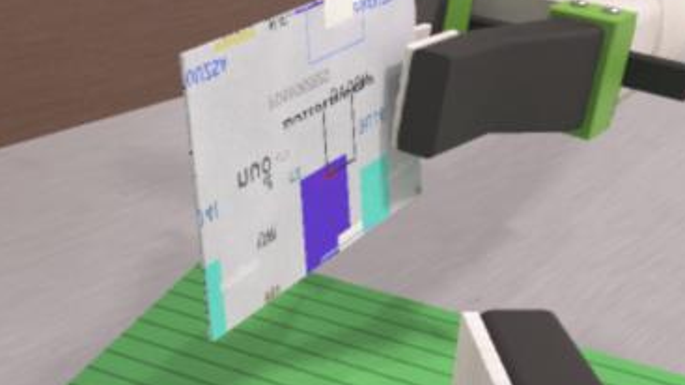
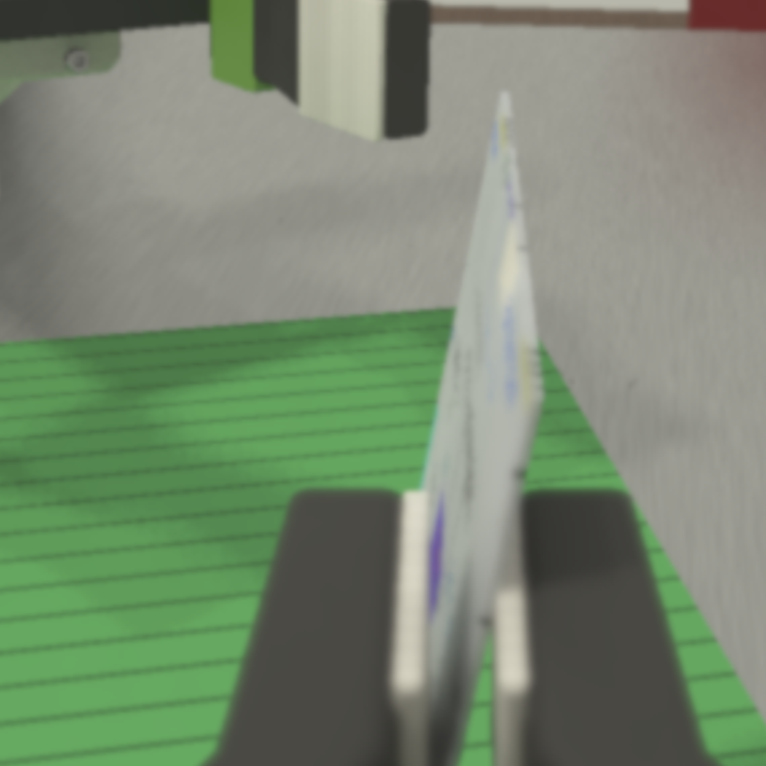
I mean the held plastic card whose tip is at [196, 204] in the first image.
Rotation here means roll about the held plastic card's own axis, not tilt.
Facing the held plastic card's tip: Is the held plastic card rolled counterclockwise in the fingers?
Yes
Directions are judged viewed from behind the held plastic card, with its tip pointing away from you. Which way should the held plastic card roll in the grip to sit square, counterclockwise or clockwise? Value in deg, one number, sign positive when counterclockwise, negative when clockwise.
10.9
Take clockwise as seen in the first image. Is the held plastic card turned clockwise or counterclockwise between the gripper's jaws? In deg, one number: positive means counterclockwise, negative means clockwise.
10.9
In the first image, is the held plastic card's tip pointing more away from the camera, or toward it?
Toward
